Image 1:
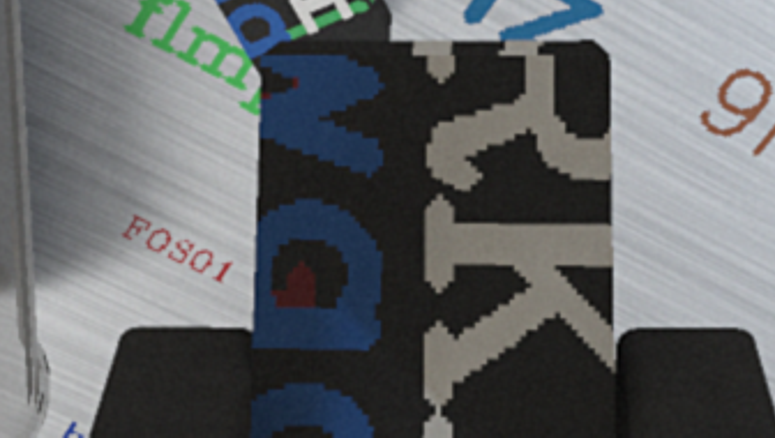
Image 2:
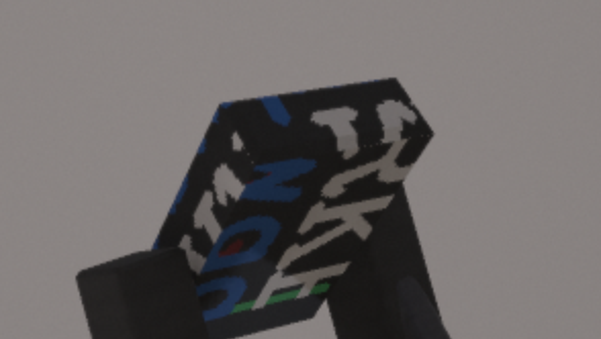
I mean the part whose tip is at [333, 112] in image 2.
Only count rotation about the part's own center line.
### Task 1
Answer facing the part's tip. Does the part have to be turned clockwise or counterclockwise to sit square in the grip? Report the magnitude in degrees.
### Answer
7° counterclockwise

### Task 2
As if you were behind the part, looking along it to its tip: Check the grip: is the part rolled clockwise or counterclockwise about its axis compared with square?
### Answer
Counterclockwise
